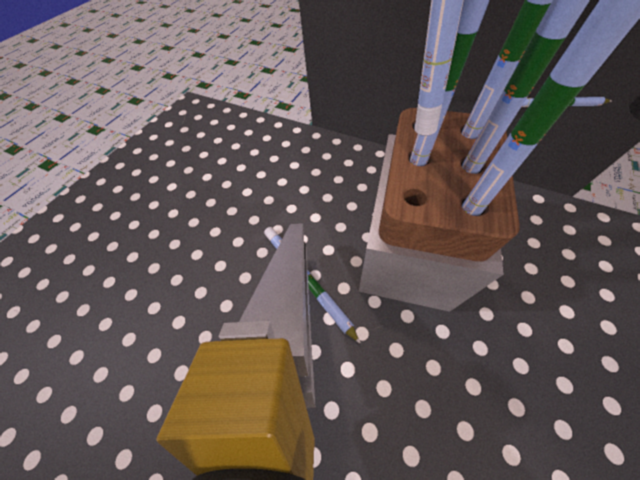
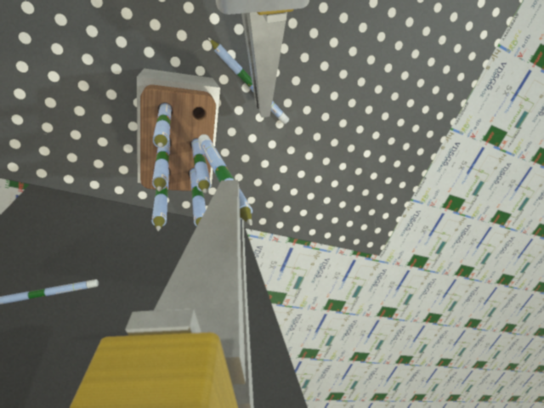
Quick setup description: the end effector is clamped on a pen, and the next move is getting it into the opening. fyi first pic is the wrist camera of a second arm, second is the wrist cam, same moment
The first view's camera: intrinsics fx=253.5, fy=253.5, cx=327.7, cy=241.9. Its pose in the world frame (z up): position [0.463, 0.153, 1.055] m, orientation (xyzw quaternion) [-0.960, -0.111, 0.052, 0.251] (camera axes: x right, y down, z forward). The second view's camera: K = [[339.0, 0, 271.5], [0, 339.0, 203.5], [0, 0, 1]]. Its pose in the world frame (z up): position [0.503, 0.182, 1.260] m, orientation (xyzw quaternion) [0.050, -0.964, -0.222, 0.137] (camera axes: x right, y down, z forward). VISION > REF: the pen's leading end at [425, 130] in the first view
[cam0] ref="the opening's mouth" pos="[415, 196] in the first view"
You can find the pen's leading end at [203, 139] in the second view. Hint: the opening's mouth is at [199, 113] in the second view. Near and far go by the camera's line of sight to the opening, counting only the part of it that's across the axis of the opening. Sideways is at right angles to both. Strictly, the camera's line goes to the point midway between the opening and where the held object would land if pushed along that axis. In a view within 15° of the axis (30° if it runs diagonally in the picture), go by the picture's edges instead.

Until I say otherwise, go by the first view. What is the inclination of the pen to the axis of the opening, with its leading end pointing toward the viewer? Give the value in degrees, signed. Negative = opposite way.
3

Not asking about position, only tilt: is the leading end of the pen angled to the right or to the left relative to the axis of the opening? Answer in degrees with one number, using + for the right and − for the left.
8

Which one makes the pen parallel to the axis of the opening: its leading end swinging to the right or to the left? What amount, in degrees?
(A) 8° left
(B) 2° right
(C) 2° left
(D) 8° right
A

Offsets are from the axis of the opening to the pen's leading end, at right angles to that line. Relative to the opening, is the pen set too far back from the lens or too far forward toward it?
Too far back from the lens, 14.6 mm.

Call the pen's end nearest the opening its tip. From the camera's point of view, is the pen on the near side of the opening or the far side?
The far side.
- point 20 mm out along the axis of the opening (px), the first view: [427, 166]
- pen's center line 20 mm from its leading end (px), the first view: [433, 83]
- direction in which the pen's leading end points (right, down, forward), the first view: [0.16, 0.57, 0.81]
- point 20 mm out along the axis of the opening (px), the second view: [200, 118]
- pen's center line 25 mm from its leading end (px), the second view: [210, 150]
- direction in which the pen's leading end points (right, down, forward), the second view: [-0.36, -0.50, 0.79]
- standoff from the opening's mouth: 26.1 mm
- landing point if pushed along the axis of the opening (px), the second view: [201, 131]
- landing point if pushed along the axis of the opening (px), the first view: [411, 173]

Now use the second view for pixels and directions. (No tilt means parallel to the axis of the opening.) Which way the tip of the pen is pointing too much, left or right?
It points too much to the left.

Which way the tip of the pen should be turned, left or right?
It should be turned to the right.

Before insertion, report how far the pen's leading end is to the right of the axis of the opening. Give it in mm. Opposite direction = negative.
0.9
